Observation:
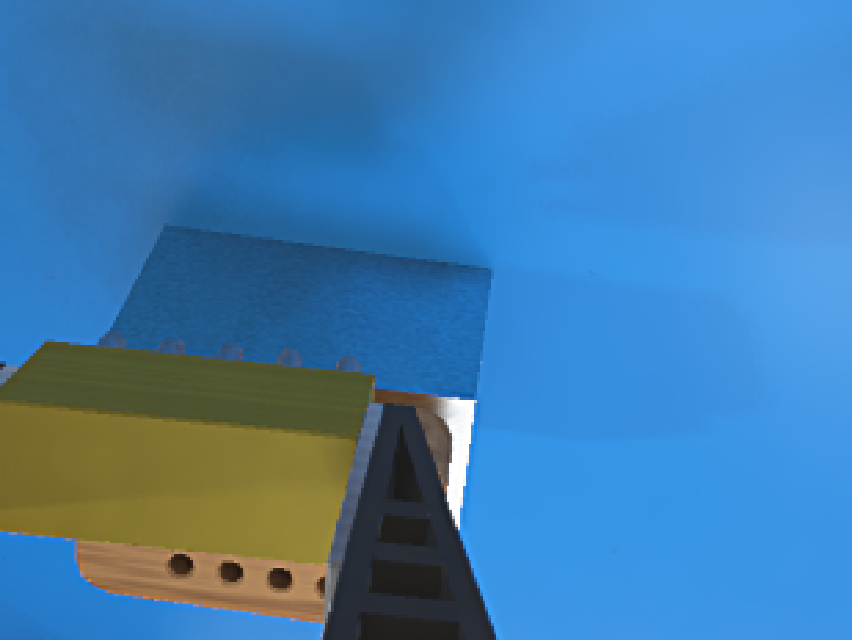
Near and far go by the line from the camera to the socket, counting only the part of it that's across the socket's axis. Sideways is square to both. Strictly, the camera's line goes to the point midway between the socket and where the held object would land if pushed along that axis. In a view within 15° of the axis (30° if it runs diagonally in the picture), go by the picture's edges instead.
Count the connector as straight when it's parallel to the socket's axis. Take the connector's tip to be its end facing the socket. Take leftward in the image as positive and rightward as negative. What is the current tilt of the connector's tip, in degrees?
2°
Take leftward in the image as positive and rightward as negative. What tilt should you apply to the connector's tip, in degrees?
-2°
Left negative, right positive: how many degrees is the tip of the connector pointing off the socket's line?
-2°
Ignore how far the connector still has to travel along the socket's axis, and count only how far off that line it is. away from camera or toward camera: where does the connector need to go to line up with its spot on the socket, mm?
away from camera, 31.9 mm
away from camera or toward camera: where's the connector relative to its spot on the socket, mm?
toward camera, 31.9 mm
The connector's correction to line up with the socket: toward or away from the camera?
Away
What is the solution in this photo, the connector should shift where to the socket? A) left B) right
B
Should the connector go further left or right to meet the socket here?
right
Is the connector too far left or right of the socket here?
left
